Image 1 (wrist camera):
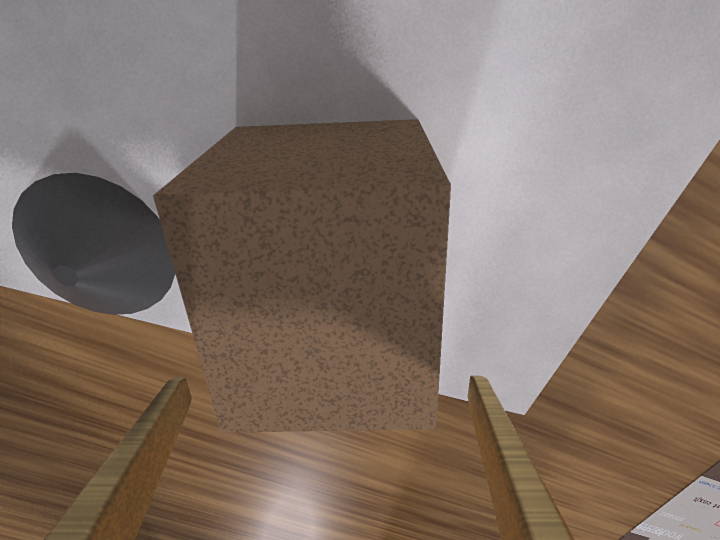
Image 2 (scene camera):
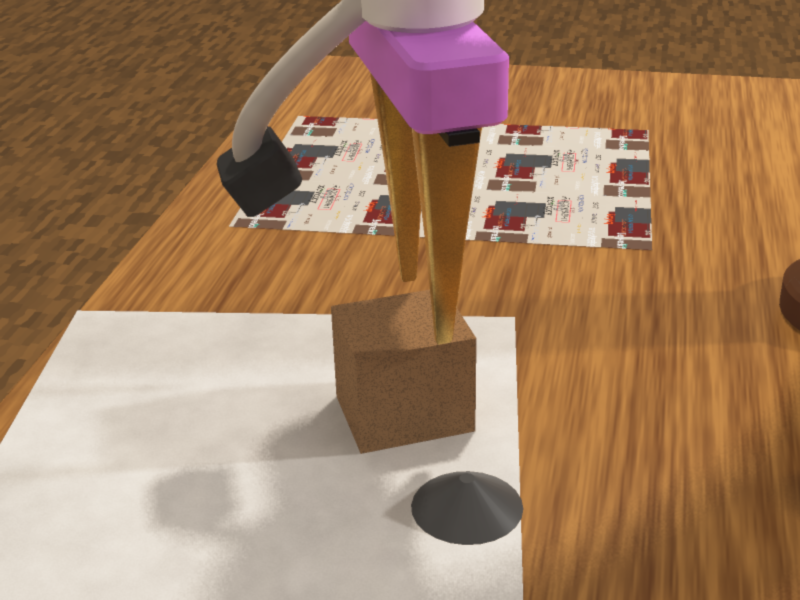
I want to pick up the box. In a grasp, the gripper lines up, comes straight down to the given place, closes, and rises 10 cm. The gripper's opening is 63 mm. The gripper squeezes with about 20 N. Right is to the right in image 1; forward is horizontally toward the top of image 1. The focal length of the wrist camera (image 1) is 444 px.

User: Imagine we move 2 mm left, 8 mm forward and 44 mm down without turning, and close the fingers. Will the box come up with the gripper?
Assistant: Yes.

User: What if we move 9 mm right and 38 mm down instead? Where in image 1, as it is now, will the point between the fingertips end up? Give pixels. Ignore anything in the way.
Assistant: [368, 295]
